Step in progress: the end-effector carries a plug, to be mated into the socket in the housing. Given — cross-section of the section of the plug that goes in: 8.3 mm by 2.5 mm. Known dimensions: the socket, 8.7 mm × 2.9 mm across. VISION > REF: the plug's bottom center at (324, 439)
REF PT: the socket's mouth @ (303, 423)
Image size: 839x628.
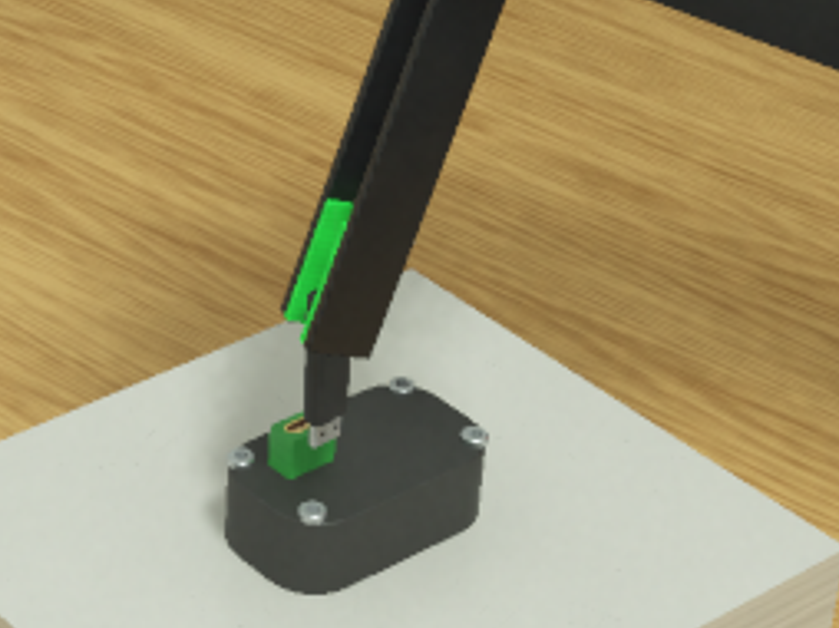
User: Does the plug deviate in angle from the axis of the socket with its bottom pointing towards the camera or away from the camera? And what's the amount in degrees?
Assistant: 5 deg away

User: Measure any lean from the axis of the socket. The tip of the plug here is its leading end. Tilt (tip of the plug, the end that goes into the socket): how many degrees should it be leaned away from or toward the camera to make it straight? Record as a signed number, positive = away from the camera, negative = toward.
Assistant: -5°

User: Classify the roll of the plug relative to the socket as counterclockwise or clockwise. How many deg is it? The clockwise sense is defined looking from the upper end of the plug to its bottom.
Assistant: Hard to tell from this view: somewhere between 5 deg clockwise and 31 deg counterclockwise. A closer look or another angle would help.

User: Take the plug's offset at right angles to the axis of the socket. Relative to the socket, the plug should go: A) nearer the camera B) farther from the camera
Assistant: B

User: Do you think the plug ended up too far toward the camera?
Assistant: Yes

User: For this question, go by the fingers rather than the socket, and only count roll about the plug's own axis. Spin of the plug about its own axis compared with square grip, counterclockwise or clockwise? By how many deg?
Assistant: Hard to tell from this view: somewhere between 4 deg counterclockwise and 40 deg counterclockwise. A closer look or another angle would help.
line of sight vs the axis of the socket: 55 deg
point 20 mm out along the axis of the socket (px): (308, 348)
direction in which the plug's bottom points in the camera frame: [0.03, 0.79, 0.61]
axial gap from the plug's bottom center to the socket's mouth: 2.3 mm
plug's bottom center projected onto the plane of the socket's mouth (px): (324, 447)
